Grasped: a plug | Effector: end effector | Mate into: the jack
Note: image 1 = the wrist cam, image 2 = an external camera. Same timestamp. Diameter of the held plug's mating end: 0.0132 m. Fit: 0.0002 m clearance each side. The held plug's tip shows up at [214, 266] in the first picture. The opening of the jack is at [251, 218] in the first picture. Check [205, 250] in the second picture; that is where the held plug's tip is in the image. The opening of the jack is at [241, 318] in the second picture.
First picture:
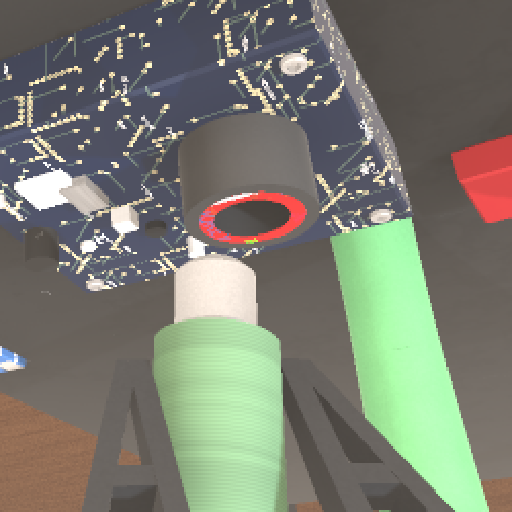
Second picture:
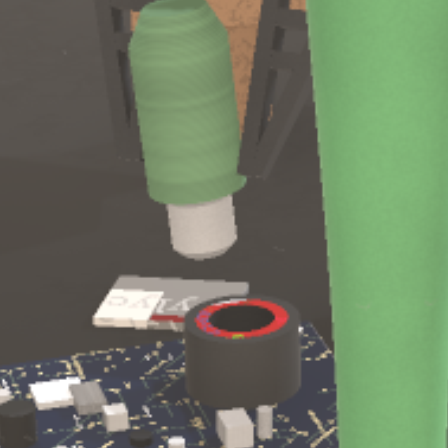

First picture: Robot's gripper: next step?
Tilt the plug's tail end 5 degrees to the right, pivoting on its tip. Shift the plug 0.0073 m to the right and 0.0070 m further from the camera. Then guide it straight in.
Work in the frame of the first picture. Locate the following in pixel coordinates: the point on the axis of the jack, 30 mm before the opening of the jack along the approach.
[274, 377]
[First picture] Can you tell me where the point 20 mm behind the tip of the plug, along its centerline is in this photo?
[215, 378]
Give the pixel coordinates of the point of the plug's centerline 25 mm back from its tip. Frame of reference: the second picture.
[190, 135]
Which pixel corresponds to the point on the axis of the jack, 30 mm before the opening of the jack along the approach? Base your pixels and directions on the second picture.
[237, 181]
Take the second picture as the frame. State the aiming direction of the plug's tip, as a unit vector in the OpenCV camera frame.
[0.18, 0.87, 0.47]
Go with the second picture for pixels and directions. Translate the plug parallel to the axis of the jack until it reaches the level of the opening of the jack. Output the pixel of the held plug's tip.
[207, 305]
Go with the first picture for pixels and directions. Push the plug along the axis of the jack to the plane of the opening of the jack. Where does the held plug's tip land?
[207, 204]
